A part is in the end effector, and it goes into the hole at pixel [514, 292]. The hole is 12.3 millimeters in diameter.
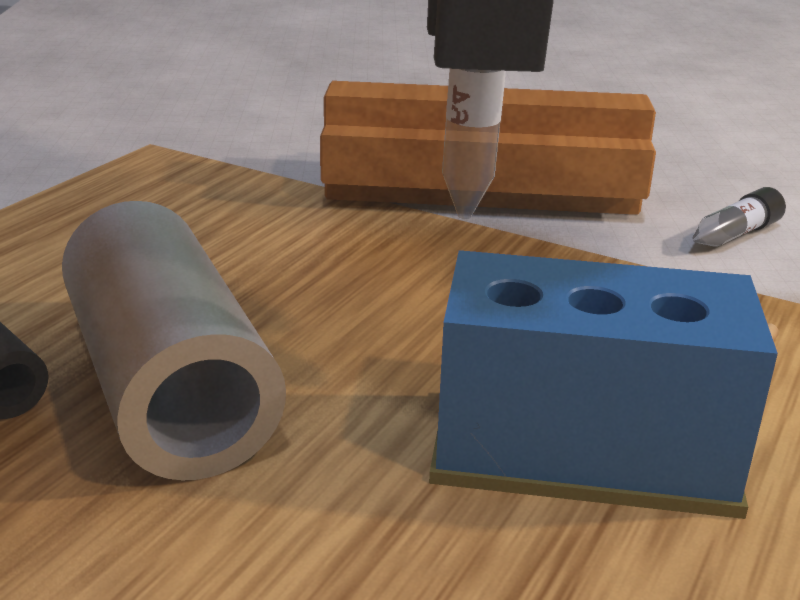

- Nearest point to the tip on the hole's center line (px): (520, 218)
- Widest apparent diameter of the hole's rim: 53 px
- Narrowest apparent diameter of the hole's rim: 25 px
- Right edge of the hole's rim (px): (540, 294)
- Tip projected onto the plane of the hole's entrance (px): (459, 290)
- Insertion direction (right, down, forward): [-0.02, 0.87, 0.49]
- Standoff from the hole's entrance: 19 mm
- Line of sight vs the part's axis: 65°
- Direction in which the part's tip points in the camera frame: [-0.05, 0.87, 0.50]
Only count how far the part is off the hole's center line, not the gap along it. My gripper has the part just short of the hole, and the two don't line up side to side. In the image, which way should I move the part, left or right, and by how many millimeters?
Right, 12 mm
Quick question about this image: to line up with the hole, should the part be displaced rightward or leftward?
It should be displaced rightward.
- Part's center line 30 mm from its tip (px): (476, 83)
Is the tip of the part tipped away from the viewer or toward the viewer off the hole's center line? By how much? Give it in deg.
Away, 1°
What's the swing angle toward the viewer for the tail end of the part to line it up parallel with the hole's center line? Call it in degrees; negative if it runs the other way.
-1
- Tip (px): (464, 216)
